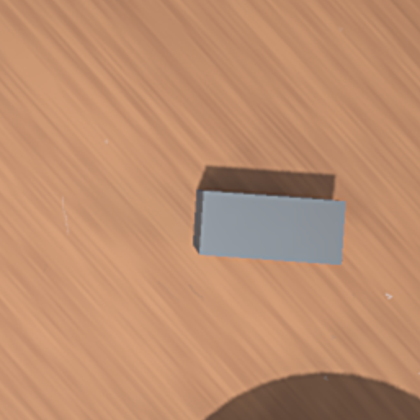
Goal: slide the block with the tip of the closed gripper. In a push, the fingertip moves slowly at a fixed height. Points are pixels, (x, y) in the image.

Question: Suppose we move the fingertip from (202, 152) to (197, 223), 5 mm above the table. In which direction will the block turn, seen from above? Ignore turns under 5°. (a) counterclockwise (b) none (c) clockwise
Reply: a
